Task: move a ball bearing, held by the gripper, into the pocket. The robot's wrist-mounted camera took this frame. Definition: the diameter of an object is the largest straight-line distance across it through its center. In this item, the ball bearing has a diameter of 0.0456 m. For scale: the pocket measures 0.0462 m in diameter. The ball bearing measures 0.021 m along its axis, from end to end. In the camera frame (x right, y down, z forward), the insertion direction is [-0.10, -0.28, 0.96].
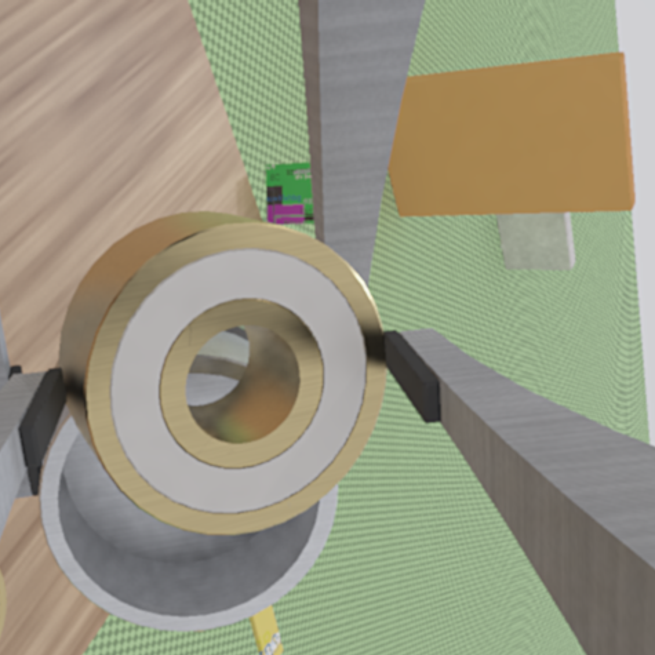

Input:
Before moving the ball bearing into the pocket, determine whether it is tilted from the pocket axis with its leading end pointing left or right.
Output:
Left

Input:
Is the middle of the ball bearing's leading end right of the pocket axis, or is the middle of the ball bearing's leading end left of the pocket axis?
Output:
Right

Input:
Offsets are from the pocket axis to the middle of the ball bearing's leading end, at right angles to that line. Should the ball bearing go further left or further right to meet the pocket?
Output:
left

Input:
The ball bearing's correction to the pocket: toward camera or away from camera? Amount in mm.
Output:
Away from camera, 27 mm.

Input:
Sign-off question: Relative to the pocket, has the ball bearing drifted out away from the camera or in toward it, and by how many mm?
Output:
In toward the camera, 27 mm
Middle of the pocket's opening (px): [190, 499]
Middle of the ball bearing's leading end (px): [199, 353]
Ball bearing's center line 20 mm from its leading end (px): [242, 384]
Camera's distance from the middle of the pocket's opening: 16.5 cm
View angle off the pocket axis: 25°
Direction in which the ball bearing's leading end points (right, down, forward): [-0.31, -0.24, 0.92]
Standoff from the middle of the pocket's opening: 5 mm
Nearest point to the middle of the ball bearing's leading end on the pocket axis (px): [193, 512]
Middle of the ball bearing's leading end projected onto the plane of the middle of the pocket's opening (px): [196, 345]
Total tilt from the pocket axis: 13°
